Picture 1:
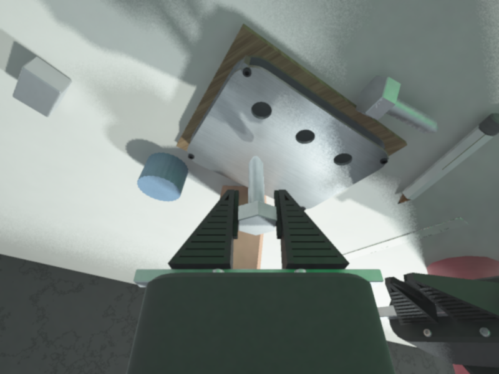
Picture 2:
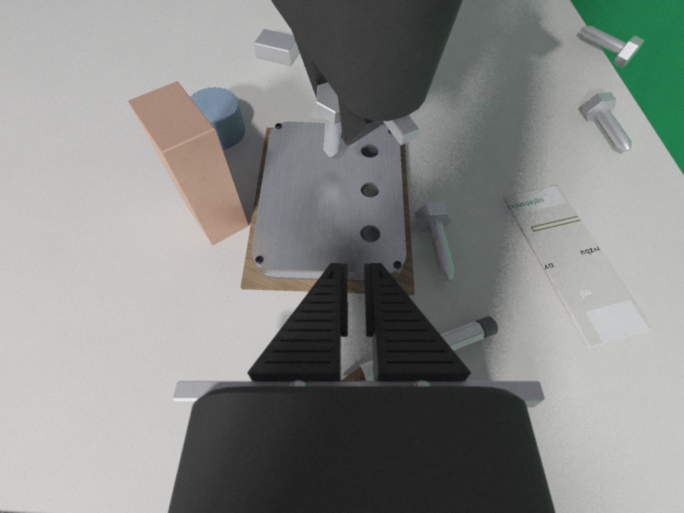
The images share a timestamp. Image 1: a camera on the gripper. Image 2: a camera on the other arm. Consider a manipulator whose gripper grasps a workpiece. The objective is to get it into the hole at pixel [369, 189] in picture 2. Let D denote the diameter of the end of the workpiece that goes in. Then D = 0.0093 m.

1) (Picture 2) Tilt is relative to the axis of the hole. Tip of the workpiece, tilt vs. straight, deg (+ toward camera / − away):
-6°

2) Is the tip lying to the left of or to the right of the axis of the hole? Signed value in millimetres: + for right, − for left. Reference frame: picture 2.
-26.5

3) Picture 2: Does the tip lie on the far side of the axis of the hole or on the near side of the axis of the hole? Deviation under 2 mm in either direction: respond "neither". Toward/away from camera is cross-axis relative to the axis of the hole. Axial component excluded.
Far side

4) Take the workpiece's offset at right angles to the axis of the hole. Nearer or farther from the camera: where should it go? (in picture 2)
nearer
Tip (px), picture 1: (255, 158)
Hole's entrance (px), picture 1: (305, 136)
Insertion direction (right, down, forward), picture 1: [0.12, -0.80, 0.59]
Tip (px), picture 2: (330, 154)
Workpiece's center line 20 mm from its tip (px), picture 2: (332, 133)
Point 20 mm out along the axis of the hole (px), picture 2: (373, 168)
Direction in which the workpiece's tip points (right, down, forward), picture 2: [-0.09, 0.37, 0.92]
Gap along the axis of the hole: 10.0 mm
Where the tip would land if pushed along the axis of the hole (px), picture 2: (330, 165)
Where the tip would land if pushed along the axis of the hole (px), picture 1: (257, 147)
